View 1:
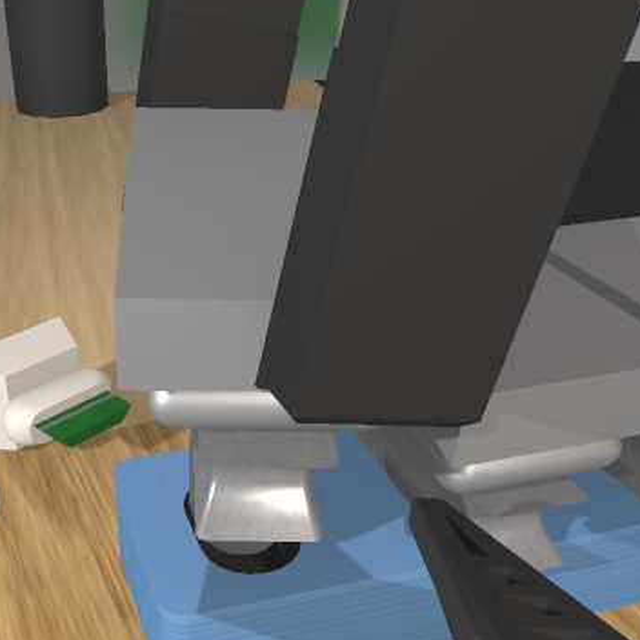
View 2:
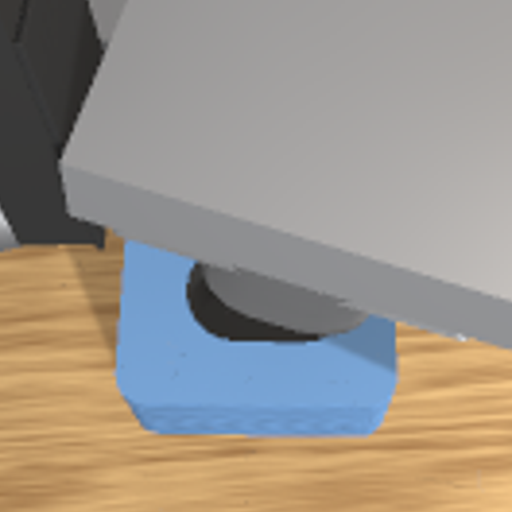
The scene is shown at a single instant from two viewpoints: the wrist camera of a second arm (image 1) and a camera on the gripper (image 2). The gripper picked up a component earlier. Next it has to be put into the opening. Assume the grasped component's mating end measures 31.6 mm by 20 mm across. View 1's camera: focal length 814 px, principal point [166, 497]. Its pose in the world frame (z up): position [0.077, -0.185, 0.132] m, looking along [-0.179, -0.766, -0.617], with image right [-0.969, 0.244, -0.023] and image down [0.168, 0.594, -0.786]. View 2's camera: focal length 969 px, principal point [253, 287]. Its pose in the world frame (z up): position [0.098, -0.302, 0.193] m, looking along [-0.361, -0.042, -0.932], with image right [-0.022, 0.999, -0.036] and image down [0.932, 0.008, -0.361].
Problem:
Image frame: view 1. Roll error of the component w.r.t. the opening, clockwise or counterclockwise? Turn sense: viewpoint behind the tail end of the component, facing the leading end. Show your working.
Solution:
Across its leading end, its midline runs from [200, 508] to [276, 509]
Matched to the opening, that would run from [201, 515] to [274, 502]
So it's rolled about 15° clockwise
=> clockwise

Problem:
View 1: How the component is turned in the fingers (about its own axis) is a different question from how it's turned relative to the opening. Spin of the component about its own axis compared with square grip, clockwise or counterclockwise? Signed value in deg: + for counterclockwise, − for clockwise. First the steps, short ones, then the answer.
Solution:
Across its leading end, its midline runs from [200, 508] to [276, 509]
Square in the fingers, that would run from [201, 516] to [274, 502]
So it's rolled about 16° clockwise
=> -16

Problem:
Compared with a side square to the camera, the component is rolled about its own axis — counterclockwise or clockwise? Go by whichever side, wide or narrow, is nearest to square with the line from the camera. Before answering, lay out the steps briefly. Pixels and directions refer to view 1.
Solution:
Across its leading end, its midline runs from [200, 508] to [276, 509]
Square to the camera, that would run from [200, 505] to [276, 513]
So it's rolled about 7° counterclockwise
=> counterclockwise

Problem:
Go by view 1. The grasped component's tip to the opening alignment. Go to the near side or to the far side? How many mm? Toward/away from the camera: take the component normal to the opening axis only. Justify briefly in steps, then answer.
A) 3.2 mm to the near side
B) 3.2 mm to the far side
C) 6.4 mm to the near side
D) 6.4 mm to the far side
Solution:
View 1: leading end at [238, 509], opening at [240, 521]
View 2: leading end at [286, 286], opening at [271, 290]
Let g be the gap along the axis, d the offset away from view 1's camera, and s the offset to the right in view 1
s ≈ -0.5 mm
In view 1 it looks 2.4 mm out along the axis: 0.77 g + 0.64 d = 2.4
In view 2 it looks 2.7 mm across the axis (right is positive): -0.92 d + 0.4 s = 2.7
Solving: g = 5.7 mm, d = -3.2 mm
=> B

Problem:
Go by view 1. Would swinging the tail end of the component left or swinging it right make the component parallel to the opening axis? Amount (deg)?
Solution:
left, 3°

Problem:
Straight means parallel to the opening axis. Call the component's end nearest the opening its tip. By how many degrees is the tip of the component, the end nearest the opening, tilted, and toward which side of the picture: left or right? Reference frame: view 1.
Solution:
3° to the left

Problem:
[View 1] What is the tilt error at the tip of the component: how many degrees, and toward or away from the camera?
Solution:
7° away from the camera
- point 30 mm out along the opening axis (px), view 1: [245, 394]
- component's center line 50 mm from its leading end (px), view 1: [262, 285]
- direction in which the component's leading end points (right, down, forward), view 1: [-0.01, 0.70, 0.71]
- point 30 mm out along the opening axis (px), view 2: [267, 221]
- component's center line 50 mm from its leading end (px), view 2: [335, 150]
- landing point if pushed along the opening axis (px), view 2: [286, 297]
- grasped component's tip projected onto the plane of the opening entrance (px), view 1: [237, 530]
